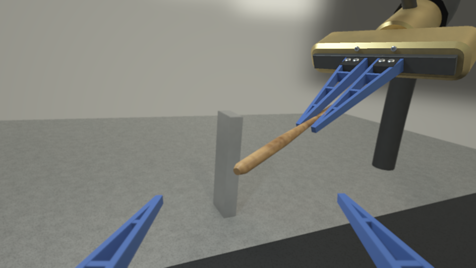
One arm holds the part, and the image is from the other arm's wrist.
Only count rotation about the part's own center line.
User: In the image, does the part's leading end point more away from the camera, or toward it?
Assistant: Toward

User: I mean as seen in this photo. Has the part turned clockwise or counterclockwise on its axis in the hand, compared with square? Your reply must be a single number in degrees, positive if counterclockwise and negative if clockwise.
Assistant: +27
